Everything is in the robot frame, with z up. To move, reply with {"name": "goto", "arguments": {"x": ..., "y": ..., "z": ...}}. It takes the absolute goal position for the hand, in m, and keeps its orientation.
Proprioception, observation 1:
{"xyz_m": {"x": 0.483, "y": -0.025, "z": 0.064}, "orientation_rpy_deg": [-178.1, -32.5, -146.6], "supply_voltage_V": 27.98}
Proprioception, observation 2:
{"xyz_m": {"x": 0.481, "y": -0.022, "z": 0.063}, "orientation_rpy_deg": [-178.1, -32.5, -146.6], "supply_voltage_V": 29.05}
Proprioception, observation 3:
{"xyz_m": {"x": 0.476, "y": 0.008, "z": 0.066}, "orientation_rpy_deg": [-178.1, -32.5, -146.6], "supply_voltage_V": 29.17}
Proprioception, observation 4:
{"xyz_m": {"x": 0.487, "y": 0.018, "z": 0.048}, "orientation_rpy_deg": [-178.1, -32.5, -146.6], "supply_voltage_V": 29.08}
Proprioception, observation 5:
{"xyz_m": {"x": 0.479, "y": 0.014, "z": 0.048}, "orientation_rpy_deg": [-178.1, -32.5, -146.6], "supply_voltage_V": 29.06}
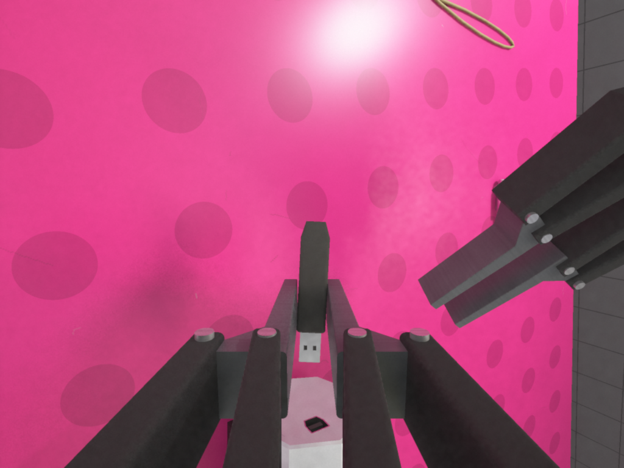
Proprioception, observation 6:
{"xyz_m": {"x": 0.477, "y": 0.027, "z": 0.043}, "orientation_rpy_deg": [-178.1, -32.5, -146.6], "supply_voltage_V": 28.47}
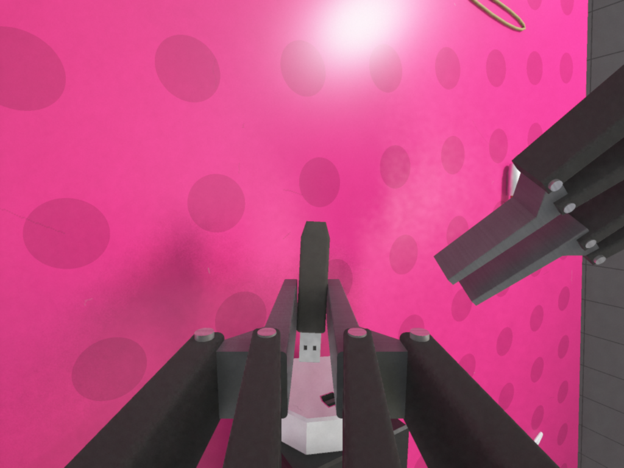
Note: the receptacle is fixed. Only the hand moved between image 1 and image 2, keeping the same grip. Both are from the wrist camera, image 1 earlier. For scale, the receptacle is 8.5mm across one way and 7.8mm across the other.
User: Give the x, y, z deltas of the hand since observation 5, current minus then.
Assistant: {"x": -0.002, "y": 0.013, "z": -0.005}

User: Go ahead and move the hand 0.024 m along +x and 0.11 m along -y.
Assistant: {"name": "goto", "arguments": {"x": 0.501, "y": -0.083, "z": 0.043}}
